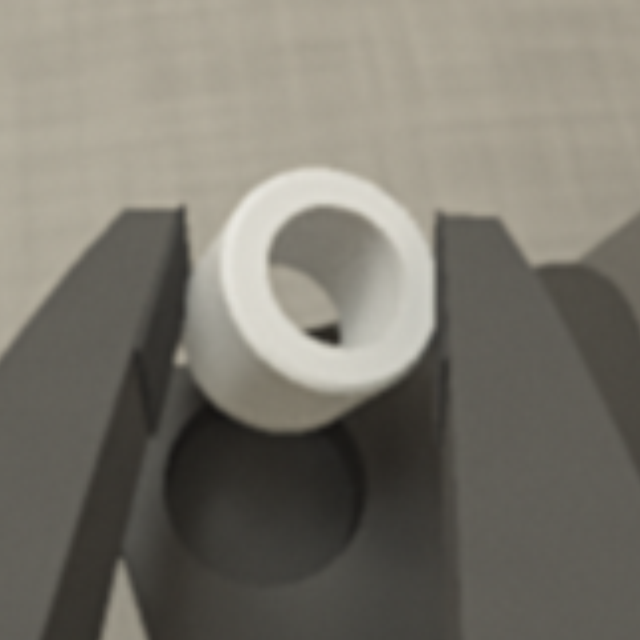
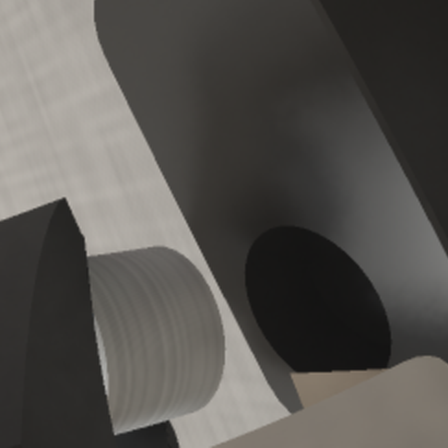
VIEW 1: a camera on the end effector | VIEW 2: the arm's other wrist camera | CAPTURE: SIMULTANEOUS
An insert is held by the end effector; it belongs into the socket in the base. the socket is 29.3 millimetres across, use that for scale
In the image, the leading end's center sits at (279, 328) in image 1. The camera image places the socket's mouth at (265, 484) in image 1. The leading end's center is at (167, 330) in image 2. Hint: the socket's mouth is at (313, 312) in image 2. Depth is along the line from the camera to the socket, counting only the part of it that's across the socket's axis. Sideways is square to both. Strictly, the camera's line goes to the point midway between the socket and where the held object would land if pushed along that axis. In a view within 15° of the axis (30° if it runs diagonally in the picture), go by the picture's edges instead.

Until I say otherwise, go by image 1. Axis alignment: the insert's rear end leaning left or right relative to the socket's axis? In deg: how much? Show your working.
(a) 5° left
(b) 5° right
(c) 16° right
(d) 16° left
Leading end at (279, 328)
20 mm back along its center line: (336, 276)
If it were straight, that would be at (290, 270)
The difference has a component of 46.6 px right
At about 8.56 px/mm, that's 46.6 / 8.56 = 5.4 mm
Its rear end leans asin(5.4 / 20) = 16° that way, so its leading end points left
Answer: c
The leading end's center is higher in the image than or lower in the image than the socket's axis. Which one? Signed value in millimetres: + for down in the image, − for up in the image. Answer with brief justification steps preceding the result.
Leading end at (279, 328), socket at (265, 484)
Gap along the axis ≈ 13.9 mm
Pushed straight in, it lands at (273, 360)
Its miss has a component of 123.6 px up in the image
Scale that way ≈ 6.76 px/mm
Offset = 123.6 / 6.76 = 18.3 mm
Answer: -18.3
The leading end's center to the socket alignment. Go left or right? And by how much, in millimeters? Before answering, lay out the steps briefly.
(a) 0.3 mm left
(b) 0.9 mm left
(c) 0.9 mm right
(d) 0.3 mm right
Leading end at (279, 328), socket at (265, 484)
Gap along the axis ≈ 13.9 mm
Pushed straight in, it lands at (273, 360)
Its miss has a component of 6.3 px right
Scale that way ≈ 6.93 px/mm
Offset = 6.3 / 6.93 = 0.9 mm
Answer: b
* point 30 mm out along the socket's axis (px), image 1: (278, 433)
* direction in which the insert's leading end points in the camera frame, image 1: [-0.37, 0.27, 0.89]
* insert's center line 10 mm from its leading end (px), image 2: (113, 342)
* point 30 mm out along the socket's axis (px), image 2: (155, 412)
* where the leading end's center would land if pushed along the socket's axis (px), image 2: (232, 293)
